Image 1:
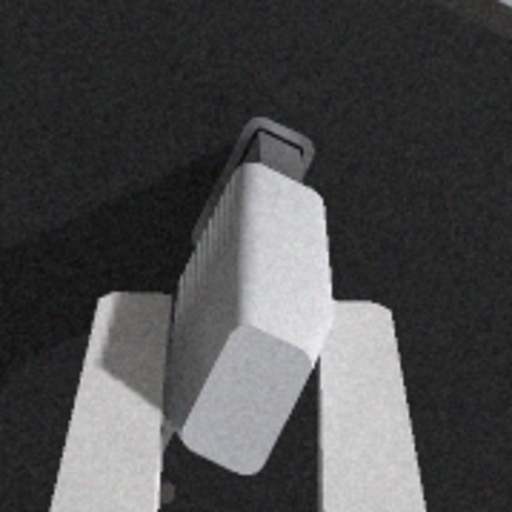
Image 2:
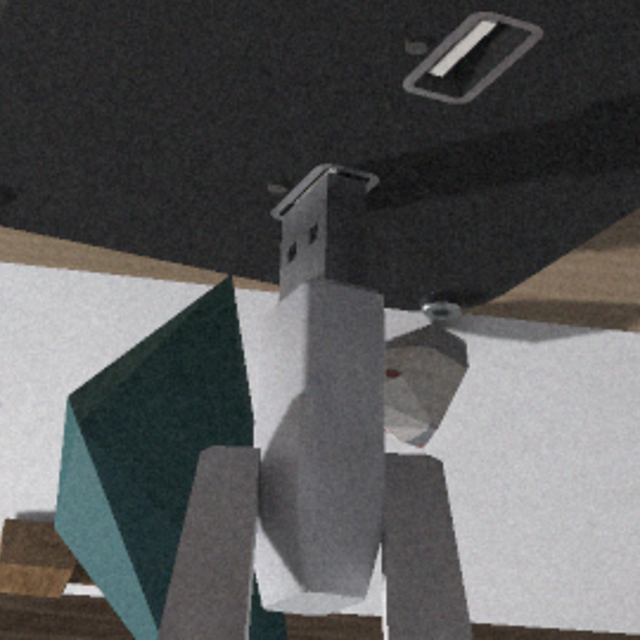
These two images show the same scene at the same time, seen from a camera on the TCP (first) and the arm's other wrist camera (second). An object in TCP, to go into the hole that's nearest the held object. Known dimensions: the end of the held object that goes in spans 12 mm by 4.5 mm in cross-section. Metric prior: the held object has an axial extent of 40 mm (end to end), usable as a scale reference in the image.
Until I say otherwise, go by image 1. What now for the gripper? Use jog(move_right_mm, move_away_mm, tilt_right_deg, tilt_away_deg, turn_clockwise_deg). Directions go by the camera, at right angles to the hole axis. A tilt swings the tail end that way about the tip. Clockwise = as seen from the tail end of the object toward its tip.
jog(0.0, 0.0, 0, 0, 0)
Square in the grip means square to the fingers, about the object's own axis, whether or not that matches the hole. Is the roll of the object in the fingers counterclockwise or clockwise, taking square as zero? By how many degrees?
24.4° clockwise
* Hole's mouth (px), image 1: (252, 194)
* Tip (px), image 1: (252, 194)
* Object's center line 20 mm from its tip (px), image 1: (250, 282)
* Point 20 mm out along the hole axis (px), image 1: (251, 282)
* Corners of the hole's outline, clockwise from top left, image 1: (257, 124), (306, 148), (248, 263), (199, 239)
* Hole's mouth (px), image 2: (323, 196)
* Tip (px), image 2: (323, 198)
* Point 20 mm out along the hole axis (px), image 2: (318, 382)
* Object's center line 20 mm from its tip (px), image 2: (318, 384)
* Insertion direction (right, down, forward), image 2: [0.04, -0.82, 0.57]
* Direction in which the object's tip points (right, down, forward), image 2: [0.04, -0.82, 0.57]
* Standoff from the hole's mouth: 0.02 cm
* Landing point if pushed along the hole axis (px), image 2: (323, 197)
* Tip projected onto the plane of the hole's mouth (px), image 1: (252, 194)
